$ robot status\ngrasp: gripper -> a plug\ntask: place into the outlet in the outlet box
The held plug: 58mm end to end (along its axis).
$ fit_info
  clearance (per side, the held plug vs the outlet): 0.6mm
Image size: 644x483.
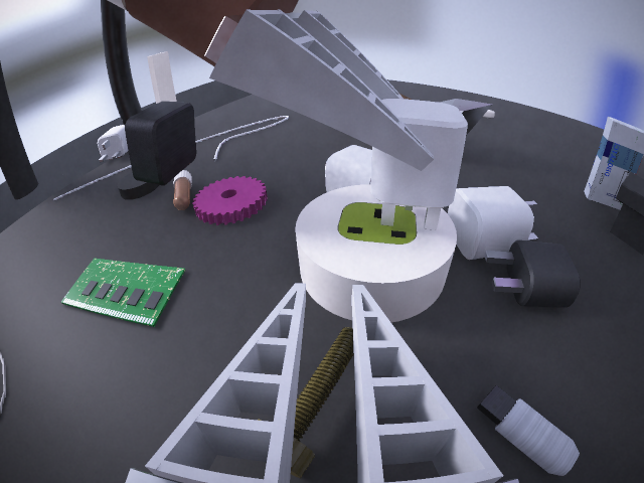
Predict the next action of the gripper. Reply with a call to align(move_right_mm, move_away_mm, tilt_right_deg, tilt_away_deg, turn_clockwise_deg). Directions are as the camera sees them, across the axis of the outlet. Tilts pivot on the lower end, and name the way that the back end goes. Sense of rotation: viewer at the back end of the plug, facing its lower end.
align(-15.6, -4.8, 0, 1, 0)
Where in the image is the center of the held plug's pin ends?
[408, 215]
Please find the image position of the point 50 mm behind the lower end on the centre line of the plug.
[418, 124]
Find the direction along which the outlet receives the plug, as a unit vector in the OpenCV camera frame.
[0.03, 0.79, 0.61]
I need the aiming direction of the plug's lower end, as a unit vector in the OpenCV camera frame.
[0.03, 0.78, 0.62]
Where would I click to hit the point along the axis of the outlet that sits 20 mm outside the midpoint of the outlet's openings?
[380, 188]
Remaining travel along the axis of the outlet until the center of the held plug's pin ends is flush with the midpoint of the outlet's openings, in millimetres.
3 mm
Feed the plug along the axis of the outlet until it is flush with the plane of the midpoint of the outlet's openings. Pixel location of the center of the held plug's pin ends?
[407, 219]
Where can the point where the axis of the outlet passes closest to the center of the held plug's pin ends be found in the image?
[378, 216]
